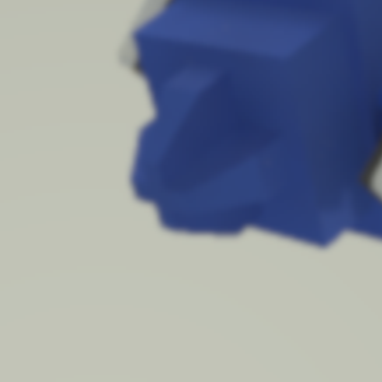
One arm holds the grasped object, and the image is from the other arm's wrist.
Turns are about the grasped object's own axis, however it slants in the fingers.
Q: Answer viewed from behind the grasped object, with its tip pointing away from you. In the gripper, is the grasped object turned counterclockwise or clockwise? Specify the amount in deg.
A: clockwise, 14.9°
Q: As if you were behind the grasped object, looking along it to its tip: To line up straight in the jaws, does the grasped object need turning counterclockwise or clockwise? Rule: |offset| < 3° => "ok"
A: counterclockwise
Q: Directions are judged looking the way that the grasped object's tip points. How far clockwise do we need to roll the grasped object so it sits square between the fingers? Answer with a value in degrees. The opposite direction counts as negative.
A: -14.9
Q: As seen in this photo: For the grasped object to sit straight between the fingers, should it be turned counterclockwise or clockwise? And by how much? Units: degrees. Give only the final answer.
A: clockwise, 14.9°
